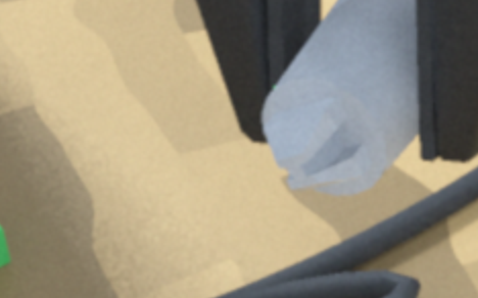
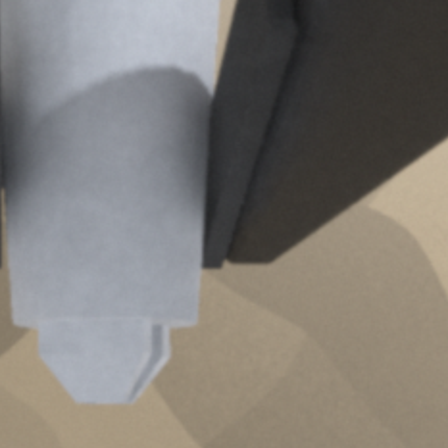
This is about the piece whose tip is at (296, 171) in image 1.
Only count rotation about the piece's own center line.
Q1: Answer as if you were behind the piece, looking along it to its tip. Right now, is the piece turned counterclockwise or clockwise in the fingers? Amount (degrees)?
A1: clockwise, 19 degrees
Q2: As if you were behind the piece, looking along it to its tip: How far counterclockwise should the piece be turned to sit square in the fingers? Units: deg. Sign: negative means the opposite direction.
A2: 19
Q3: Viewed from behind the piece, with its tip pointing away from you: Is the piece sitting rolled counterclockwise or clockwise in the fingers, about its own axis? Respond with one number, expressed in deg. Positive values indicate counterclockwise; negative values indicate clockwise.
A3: -19
